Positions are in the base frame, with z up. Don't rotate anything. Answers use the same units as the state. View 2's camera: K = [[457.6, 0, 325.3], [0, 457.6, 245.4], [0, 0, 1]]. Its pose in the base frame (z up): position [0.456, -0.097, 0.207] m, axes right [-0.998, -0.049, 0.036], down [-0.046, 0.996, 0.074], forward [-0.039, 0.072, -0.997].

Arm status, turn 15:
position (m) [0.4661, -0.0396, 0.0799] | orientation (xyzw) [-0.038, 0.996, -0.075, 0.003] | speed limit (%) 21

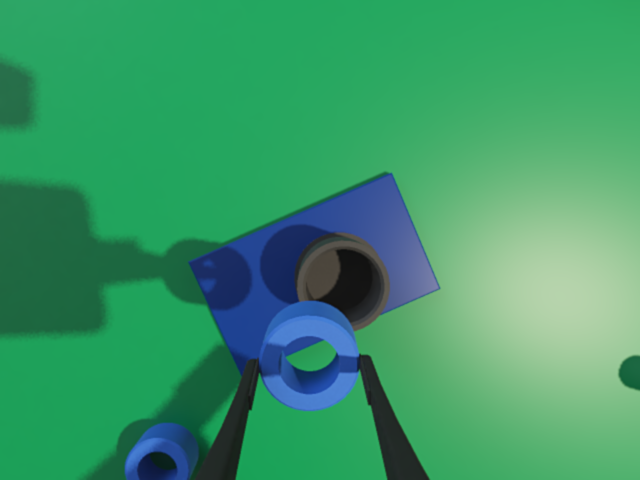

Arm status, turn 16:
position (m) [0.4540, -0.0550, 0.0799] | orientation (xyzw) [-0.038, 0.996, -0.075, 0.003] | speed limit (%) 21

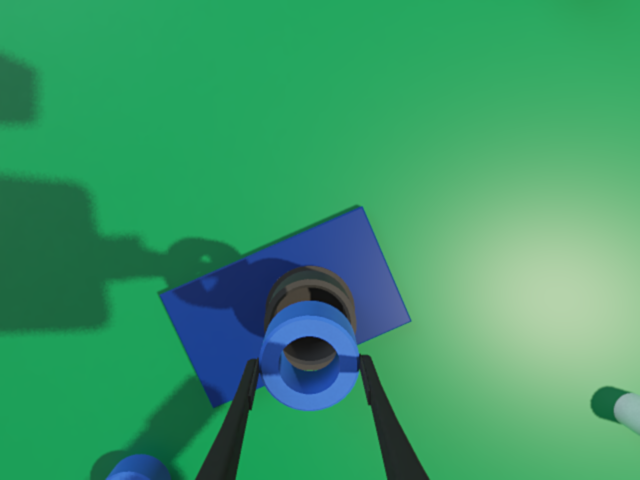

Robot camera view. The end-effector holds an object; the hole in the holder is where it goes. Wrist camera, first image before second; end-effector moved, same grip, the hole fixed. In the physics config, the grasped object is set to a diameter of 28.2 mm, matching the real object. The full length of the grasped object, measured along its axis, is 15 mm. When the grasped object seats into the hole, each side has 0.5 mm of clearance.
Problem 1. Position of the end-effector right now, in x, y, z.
[0.4540, -0.0550, 0.0799]

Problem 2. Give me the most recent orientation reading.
[-0.038, 0.996, -0.075, 0.003]

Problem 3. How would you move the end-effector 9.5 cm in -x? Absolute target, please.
[0.3590, -0.0550, 0.0799]

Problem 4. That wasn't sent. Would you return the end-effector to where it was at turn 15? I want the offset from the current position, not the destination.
[0.0121, 0.0154, 0.0000]
